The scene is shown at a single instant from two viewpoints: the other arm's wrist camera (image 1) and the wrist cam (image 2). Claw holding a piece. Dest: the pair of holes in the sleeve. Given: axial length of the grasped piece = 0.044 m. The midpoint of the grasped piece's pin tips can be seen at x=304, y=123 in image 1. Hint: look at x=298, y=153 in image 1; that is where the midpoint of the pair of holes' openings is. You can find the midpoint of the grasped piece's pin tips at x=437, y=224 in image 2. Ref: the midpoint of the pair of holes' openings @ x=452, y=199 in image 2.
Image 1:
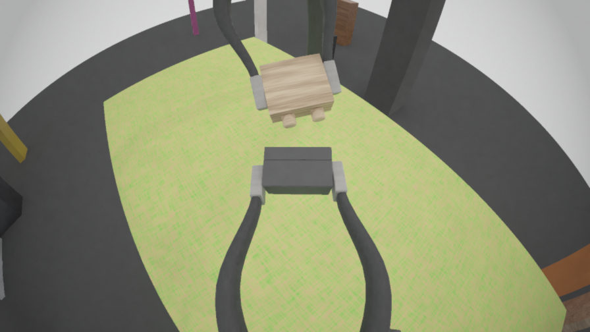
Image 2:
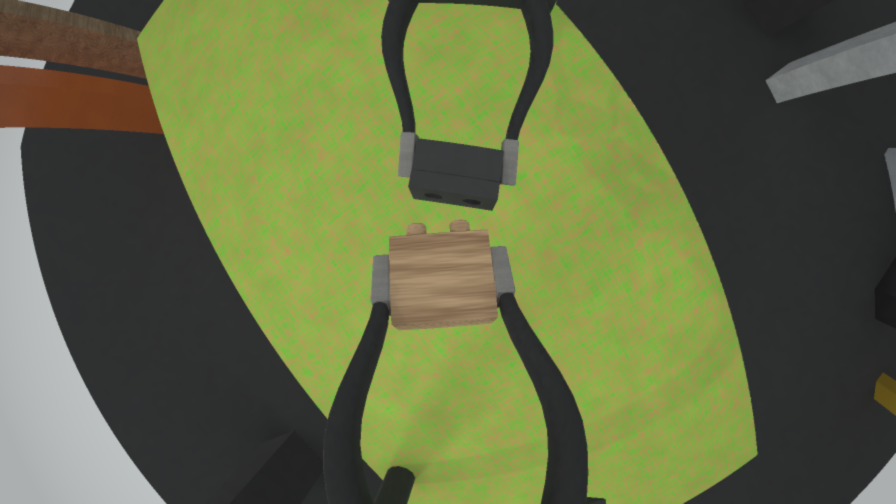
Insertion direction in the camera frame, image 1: [-0.03, 0.95, -0.32]
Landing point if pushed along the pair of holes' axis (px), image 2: x=443, y=190
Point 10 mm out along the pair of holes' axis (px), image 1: x=298, y=140
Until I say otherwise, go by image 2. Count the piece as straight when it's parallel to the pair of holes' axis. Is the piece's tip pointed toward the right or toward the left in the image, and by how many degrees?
Toward the left, 13°
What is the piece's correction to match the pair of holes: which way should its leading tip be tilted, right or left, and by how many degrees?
Right, 13 degrees
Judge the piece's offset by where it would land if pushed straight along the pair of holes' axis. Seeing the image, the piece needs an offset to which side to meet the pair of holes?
The right
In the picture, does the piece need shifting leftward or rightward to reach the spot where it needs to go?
It needs shifting rightward.
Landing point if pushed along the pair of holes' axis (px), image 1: x=304, y=145
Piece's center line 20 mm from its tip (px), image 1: x=297, y=94
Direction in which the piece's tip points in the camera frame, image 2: [-0.07, -0.94, 0.32]
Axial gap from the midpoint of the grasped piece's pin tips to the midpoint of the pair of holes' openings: 16 mm
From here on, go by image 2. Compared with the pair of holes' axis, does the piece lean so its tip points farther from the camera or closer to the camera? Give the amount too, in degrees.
14 degrees farther
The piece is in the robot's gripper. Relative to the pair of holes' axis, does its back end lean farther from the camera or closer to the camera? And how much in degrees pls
14 degrees closer
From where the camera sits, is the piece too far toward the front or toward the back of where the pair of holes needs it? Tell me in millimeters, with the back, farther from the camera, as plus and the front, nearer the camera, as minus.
-13 mm
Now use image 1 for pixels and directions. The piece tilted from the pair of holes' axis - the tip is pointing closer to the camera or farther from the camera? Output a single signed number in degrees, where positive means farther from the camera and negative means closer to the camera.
+13
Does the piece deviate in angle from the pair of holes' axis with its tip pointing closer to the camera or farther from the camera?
Farther
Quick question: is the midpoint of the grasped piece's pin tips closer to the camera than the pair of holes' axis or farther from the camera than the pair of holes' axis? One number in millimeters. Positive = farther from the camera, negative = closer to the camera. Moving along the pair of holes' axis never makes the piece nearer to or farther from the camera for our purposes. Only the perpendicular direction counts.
-13
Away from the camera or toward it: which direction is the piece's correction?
Away from the camera.
